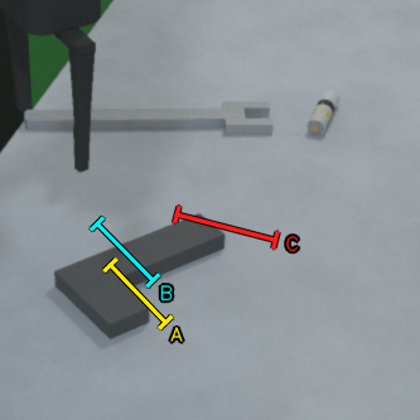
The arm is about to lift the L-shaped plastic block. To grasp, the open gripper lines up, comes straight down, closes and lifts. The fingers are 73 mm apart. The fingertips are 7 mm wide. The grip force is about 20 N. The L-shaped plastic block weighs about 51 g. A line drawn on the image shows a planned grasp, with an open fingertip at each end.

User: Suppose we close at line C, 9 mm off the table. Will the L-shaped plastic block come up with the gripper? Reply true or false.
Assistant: false
